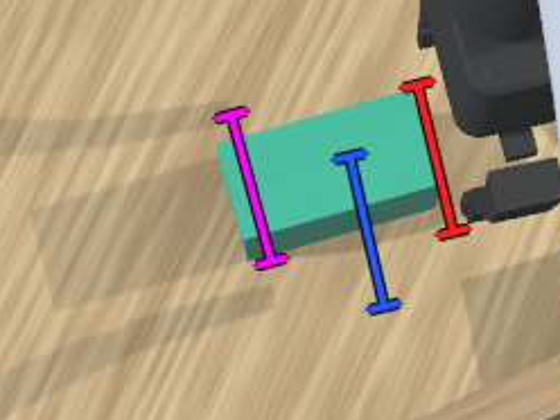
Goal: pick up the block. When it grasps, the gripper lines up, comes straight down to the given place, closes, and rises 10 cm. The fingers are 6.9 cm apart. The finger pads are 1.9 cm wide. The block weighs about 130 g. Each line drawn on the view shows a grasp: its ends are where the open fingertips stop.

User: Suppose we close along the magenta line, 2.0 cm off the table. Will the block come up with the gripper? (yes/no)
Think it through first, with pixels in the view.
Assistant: Open fingertips: [231, 114] and [271, 261]
Way in: clear.
The fingers overlap it by 1.8 cm from their tips.
Width at the pads: 4.4 cm
Once gripped, the pads press on it head-on.
Weight: about 130 g
Center of mass: [328, 176], 3.5 cm horizontally from the middle of where it's gripped
The pads can hold that.
Answer: yes
